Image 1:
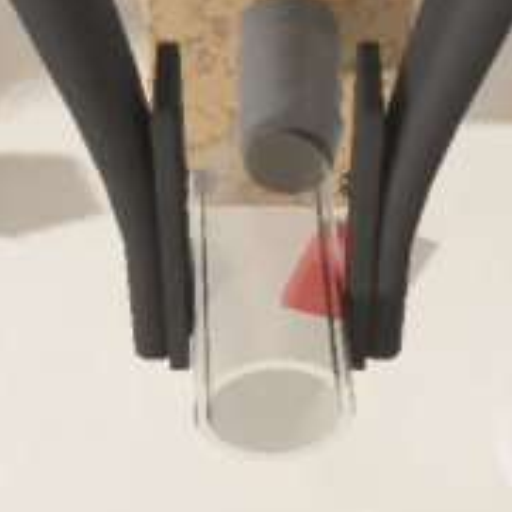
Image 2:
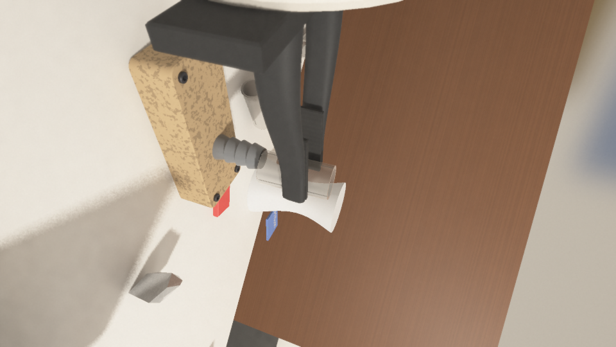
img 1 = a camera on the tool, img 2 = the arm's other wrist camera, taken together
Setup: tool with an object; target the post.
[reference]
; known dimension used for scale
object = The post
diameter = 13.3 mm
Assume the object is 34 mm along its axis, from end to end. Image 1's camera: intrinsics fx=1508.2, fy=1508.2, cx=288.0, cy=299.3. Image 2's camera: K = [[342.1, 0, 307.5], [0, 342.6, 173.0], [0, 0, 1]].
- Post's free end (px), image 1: (289, 162)
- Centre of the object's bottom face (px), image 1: (259, 180)
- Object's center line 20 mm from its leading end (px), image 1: (267, 307)
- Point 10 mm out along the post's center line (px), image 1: (290, 222)
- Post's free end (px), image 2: (262, 158)
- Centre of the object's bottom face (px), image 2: (263, 166)
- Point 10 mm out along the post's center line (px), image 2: (281, 163)
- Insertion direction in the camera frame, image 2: [-0.94, -0.26, 0.23]
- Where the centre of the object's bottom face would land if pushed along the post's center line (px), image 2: (260, 165)
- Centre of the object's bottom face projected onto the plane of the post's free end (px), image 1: (259, 171)

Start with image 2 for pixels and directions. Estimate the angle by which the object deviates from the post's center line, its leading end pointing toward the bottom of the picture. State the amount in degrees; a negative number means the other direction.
+2

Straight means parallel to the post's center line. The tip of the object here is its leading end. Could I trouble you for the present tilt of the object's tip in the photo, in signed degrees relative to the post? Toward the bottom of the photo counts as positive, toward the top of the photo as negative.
+2°

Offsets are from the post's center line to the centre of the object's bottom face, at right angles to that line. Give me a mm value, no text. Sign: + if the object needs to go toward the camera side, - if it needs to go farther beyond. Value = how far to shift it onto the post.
-1

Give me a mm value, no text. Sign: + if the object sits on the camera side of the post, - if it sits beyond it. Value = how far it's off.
1

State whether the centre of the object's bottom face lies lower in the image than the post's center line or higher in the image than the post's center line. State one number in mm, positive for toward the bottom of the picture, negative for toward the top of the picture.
+4

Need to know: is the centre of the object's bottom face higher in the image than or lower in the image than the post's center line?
Lower

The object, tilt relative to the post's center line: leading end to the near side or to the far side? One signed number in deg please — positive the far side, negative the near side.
-2

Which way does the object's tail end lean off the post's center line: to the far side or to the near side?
Far side
